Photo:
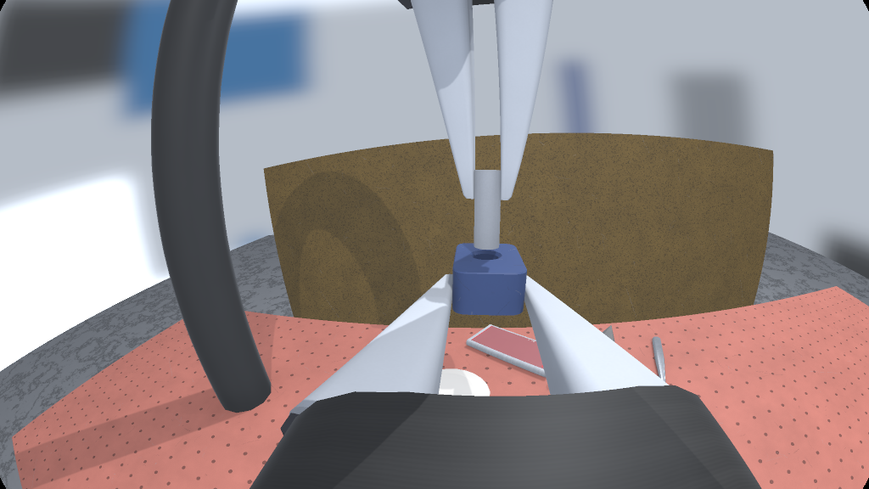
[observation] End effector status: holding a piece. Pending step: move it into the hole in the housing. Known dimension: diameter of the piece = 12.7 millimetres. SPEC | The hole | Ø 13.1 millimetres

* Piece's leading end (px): (486,246)
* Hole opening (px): (485,254)
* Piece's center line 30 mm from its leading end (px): (487,185)
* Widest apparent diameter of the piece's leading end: 25 px
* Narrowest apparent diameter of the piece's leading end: 7 px
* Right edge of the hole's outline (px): (498,255)
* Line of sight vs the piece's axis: 74°
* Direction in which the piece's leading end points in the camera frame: [0.02, 0.96, 0.27]
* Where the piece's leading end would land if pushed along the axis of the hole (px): (486,253)
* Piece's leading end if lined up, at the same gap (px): (486,247)

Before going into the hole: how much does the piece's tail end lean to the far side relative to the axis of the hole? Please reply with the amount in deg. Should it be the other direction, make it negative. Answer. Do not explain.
0

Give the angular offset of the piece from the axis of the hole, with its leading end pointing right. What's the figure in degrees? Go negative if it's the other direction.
0
